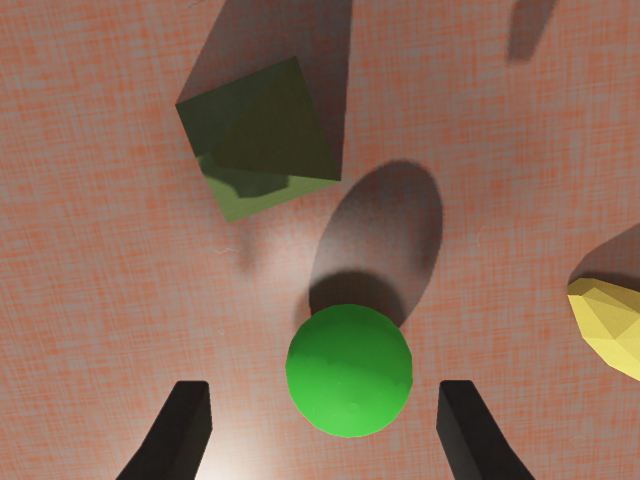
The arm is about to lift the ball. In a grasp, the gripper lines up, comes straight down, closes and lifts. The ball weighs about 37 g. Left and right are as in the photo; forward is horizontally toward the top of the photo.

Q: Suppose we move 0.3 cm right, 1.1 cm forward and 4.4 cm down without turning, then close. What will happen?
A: A finger catches its edge, and pushes it aside.

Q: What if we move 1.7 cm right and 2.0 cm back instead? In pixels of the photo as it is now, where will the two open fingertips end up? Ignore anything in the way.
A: [275, 465] and [491, 465]

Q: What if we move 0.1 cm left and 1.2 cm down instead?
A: [218, 380] and [424, 380]
